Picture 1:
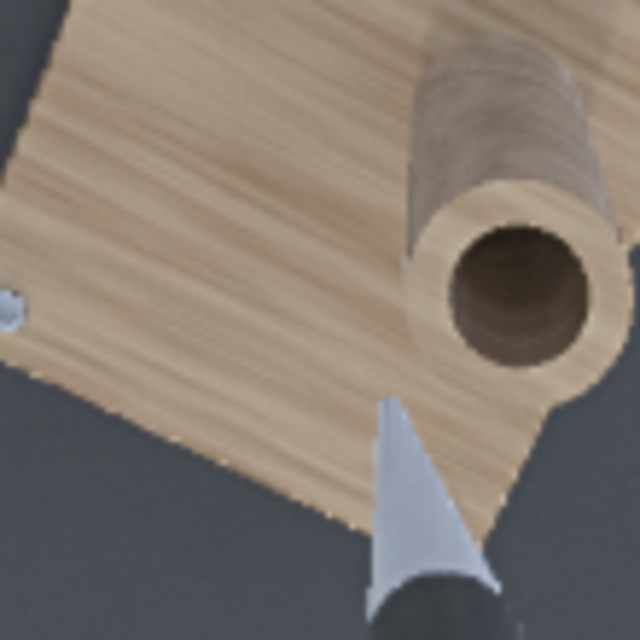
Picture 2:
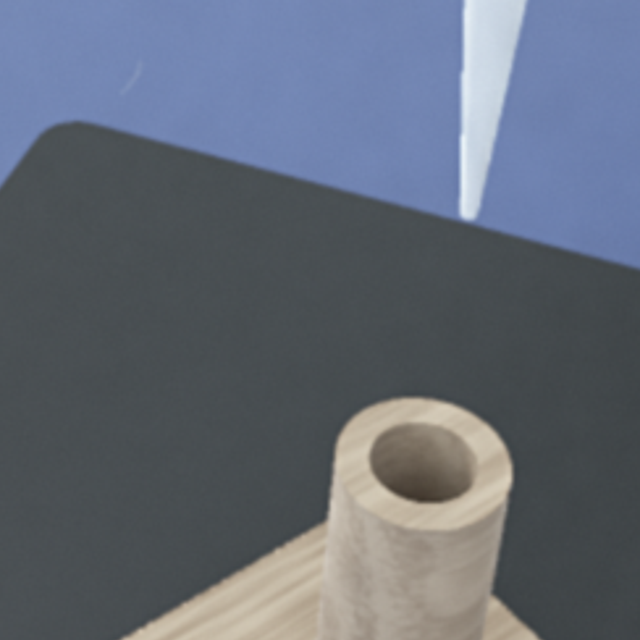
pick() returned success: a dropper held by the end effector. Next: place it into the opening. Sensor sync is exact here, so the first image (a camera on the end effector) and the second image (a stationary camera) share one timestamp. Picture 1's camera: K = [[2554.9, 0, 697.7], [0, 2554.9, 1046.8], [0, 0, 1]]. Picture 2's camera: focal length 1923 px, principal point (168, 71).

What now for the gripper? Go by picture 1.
Tilt the dropper's rear end 4° left, pivoting on its leading end. Move the dropper 10.2 mm right and 1.4 mm up in the image. Then guide it straight in.
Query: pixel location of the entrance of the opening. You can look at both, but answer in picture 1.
(519, 297)
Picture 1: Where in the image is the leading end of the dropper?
(389, 407)
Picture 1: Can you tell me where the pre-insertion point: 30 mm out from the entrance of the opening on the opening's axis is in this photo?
(532, 400)
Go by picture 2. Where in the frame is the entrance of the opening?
(423, 462)
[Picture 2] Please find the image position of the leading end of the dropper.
(468, 213)
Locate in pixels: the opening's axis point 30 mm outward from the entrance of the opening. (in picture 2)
(454, 247)
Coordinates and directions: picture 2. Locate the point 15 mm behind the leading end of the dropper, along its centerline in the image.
(482, 102)
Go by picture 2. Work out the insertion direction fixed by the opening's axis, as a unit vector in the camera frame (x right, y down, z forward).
[-0.02, 0.81, 0.59]
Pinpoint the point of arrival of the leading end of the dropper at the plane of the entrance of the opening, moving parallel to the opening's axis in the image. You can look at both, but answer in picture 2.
(442, 395)
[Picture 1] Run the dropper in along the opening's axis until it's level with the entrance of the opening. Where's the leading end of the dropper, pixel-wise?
(393, 317)
